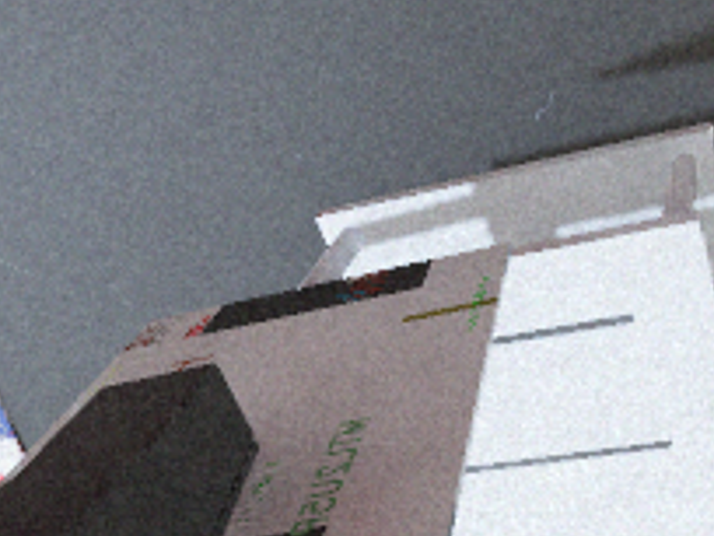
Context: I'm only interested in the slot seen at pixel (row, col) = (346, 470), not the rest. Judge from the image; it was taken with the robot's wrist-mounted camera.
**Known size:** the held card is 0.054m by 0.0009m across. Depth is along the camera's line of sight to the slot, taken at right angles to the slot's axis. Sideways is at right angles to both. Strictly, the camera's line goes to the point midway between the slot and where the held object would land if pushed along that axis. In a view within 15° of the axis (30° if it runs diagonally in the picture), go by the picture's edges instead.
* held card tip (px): (327, 284)
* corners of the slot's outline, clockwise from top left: (324, 367), (628, 315), (630, 323), (328, 374)
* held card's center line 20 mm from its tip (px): (290, 344)
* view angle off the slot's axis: 36°
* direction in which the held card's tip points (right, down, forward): [0.02, -0.50, 0.87]
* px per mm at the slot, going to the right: 6.3
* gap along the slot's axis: 13 mm
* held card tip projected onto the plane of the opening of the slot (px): (357, 243)
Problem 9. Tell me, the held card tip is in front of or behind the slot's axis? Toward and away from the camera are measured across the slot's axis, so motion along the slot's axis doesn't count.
in front
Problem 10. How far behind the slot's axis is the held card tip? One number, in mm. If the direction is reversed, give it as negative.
-6
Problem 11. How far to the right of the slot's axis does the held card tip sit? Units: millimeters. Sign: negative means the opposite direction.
-23
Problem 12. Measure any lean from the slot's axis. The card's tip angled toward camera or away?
away
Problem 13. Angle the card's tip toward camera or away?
toward
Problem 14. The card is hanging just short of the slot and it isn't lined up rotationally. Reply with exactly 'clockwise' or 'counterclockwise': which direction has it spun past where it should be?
clockwise
